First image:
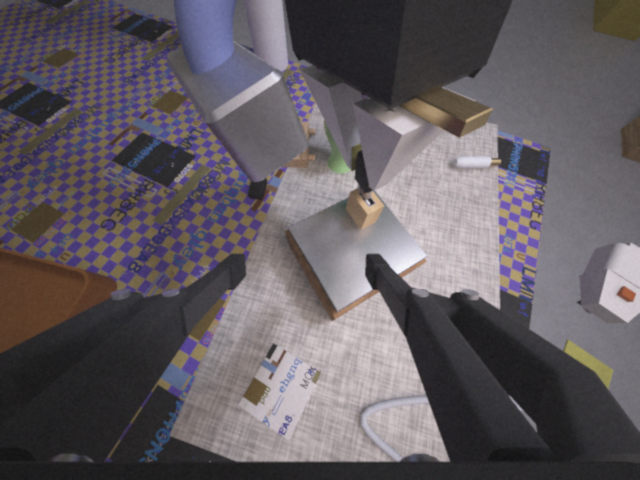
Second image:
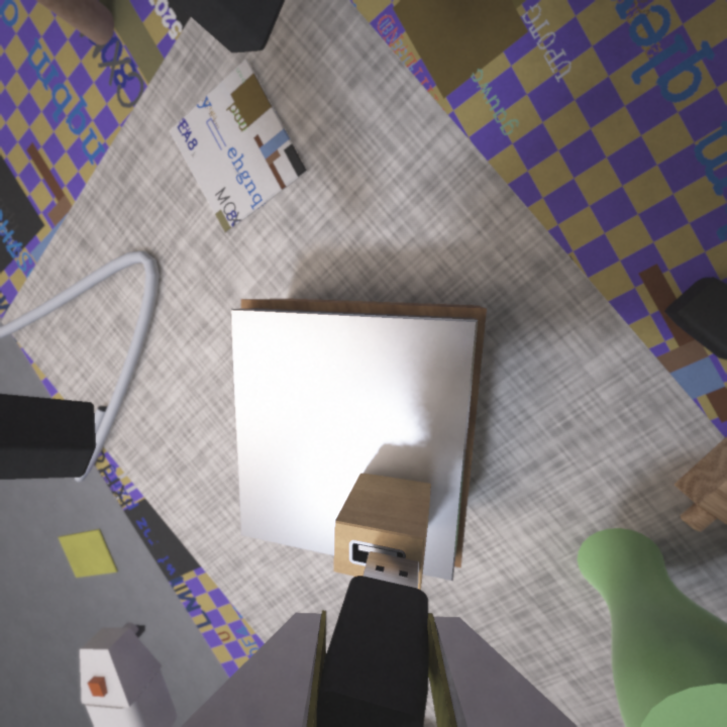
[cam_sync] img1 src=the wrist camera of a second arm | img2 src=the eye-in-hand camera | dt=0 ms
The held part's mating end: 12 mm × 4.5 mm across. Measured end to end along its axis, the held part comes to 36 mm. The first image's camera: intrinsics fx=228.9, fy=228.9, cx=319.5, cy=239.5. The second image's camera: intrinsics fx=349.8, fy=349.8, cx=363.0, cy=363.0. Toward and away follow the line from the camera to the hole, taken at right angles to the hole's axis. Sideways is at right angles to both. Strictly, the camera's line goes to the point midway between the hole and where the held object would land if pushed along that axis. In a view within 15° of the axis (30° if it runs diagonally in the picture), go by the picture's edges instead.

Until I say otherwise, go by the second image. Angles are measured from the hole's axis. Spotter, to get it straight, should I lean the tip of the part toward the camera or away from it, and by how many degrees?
Toward the camera, 7°
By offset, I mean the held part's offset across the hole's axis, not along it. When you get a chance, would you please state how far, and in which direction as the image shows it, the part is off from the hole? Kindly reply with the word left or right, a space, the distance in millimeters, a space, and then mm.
right 4.2 mm
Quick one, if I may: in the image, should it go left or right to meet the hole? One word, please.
left
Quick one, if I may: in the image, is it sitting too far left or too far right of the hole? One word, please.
right
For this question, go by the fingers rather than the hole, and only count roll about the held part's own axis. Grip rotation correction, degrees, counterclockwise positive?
+4°
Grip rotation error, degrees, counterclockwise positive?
-4°
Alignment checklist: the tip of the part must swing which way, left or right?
right
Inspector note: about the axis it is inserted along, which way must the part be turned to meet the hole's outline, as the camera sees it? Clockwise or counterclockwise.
counterclockwise
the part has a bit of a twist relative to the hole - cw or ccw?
cw
